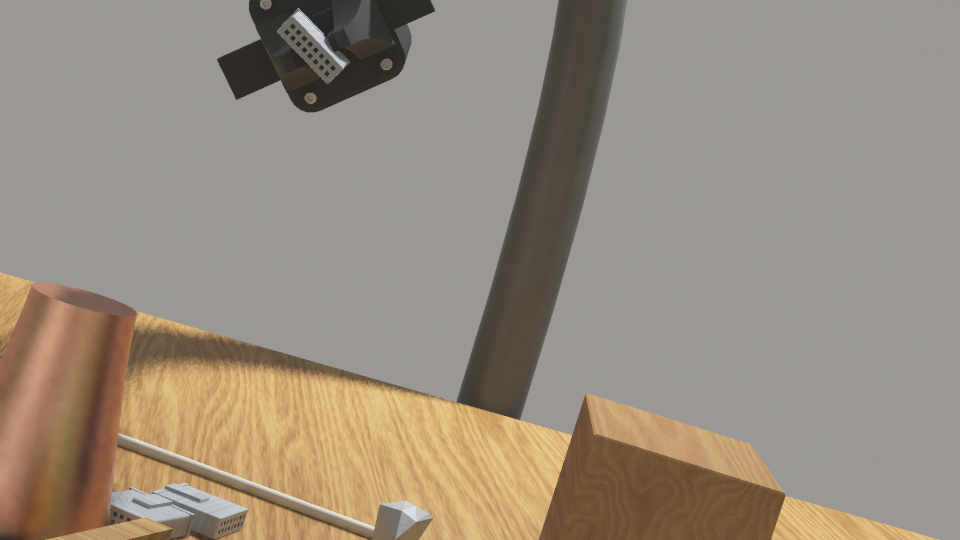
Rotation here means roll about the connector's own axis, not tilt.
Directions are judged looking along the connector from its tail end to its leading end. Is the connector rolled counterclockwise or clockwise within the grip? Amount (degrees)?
clockwise, 19°
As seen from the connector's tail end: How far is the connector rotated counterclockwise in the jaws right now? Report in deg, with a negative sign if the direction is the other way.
-19
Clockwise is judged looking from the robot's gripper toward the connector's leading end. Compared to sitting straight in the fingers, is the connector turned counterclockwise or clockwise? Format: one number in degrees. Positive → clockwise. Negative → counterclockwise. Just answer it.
19
